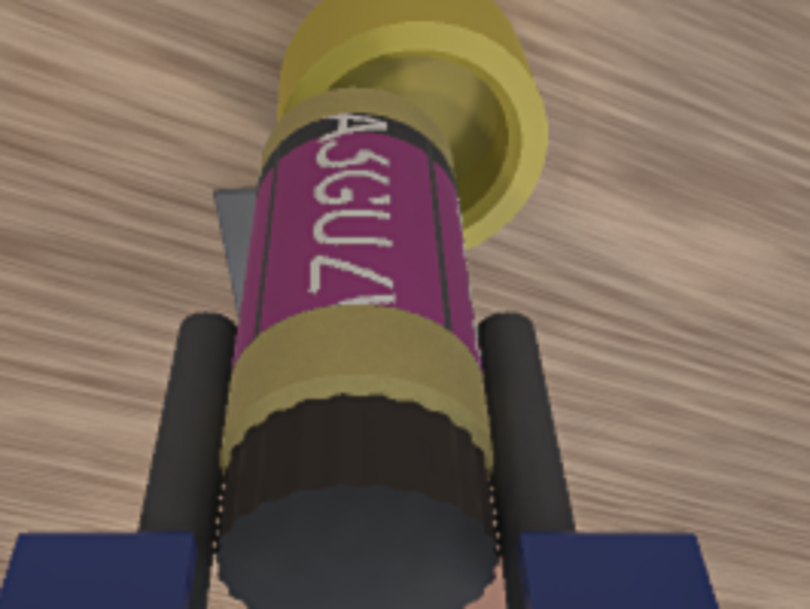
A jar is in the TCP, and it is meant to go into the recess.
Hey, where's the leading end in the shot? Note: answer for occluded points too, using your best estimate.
(356,170)
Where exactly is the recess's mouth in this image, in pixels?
(411,156)
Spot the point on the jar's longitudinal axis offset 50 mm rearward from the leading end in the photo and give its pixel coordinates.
(356,381)
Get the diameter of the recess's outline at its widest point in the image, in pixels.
198 px
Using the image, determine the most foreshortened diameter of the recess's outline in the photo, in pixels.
172 px
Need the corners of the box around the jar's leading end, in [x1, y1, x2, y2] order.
[273, 93, 440, 237]
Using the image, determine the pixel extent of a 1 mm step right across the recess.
5.8
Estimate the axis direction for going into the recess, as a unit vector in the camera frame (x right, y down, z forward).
[-0.04, -0.71, 0.70]
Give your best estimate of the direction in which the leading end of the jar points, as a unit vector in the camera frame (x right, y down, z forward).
[0.00, -0.72, 0.69]
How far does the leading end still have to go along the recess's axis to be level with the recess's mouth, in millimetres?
2.1 mm
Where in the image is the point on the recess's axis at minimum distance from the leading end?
(412,162)
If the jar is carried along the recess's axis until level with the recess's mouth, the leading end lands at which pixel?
(356,163)
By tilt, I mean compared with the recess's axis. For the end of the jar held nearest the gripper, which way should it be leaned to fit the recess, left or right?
right
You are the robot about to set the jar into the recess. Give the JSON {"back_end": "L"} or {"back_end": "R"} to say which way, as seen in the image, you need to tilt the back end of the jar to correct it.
{"back_end": "R"}
